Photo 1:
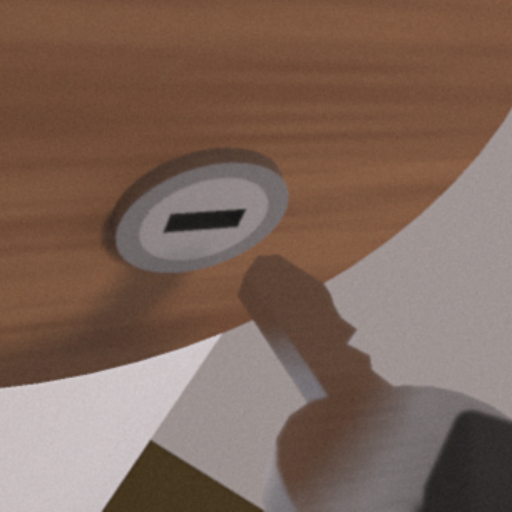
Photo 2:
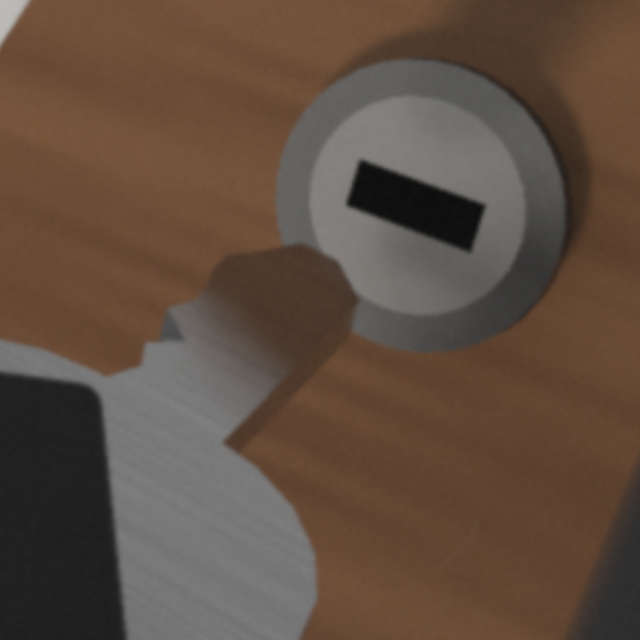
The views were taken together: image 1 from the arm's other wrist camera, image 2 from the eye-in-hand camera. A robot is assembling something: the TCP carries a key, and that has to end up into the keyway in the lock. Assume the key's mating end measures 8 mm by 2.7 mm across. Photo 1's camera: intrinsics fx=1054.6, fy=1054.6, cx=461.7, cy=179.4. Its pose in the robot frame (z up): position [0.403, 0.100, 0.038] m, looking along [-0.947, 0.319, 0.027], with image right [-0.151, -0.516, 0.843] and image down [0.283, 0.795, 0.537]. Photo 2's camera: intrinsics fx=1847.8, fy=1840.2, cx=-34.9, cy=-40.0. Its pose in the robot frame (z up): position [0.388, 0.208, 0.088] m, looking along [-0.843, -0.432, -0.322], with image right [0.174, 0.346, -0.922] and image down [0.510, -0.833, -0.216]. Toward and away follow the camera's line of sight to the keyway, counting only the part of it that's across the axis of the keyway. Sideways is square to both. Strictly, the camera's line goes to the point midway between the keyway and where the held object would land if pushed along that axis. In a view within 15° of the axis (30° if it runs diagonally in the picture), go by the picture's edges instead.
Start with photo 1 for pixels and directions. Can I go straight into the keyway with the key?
Not yet. Tilt the key's tail end 9° left and 16° to the far side, pivoting on its tip. Turn it 5° counterclockwise, as seen from its tail end. Shift the key 0.40 cm left and 0.26 cm to the far side. Then slide it straight in.
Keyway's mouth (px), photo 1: [205, 220]
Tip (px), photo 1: [265, 265]
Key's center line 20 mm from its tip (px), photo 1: [357, 396]
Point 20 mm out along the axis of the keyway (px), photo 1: [265, 380]
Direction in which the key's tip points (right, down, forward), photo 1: [-0.53, -0.53, 0.66]
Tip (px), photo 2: [314, 269]
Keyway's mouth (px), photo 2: [414, 205]
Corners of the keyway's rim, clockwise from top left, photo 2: [359, 158], [486, 204], [471, 253], [345, 205]
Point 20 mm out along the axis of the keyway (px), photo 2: [308, 234]
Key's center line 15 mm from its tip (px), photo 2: [199, 377]
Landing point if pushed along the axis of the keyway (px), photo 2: [363, 253]
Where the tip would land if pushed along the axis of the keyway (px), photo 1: [236, 194]
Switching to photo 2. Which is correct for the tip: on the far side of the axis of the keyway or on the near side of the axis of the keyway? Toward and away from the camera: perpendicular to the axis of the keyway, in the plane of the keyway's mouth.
Far side
